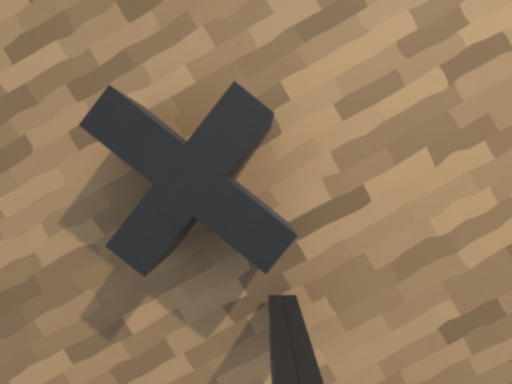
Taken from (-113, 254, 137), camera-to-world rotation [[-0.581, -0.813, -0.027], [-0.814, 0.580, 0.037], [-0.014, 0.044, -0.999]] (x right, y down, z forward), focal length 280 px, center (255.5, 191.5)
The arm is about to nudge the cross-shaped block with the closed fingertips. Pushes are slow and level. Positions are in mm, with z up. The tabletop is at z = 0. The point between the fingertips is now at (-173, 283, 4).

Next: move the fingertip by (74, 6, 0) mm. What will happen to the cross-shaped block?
It slides, and turns clockwise by about 15° (seen from above).
